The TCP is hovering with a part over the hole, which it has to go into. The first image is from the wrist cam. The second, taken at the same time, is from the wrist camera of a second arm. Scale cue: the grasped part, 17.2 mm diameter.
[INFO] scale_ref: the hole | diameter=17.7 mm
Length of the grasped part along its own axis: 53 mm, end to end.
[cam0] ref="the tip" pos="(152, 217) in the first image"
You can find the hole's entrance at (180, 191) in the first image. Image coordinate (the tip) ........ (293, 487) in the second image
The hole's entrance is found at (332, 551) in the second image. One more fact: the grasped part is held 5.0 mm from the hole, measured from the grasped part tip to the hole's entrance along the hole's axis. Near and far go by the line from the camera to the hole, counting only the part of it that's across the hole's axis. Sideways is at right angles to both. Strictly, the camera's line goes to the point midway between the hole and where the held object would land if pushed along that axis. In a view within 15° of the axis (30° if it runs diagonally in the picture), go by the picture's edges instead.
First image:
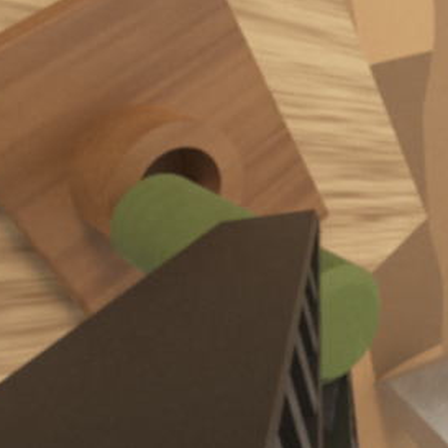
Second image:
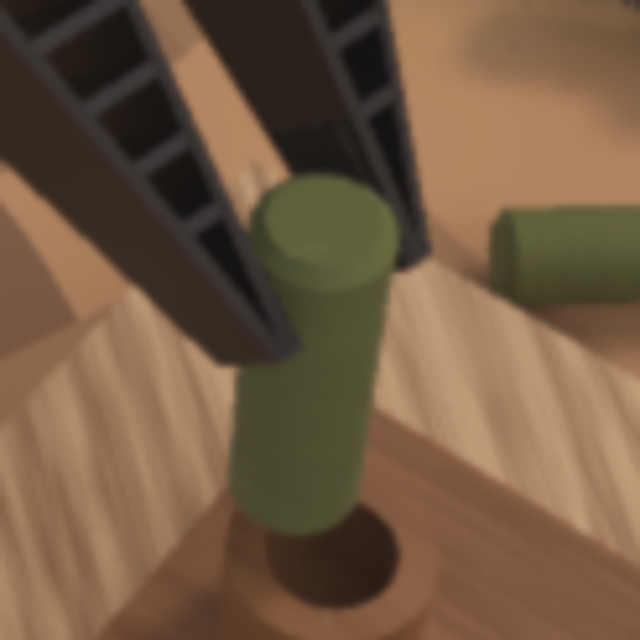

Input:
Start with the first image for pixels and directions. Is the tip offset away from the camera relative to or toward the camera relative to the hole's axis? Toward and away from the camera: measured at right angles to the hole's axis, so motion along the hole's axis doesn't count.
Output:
toward

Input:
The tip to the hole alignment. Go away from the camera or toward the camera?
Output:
away

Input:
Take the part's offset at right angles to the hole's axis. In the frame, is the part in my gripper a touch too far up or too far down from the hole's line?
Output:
down

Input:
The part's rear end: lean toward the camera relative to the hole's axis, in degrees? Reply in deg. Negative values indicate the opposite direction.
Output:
-1

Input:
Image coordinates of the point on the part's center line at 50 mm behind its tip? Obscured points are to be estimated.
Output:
(326, 321)

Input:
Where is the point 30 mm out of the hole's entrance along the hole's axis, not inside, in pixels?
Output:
(270, 237)

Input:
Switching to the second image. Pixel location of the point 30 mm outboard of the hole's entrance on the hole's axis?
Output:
(354, 414)

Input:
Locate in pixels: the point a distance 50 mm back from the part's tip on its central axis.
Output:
(321, 239)

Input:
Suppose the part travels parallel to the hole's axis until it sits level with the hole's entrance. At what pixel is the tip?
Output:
(290, 509)

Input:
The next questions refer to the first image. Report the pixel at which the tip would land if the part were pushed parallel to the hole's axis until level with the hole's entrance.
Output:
(139, 209)
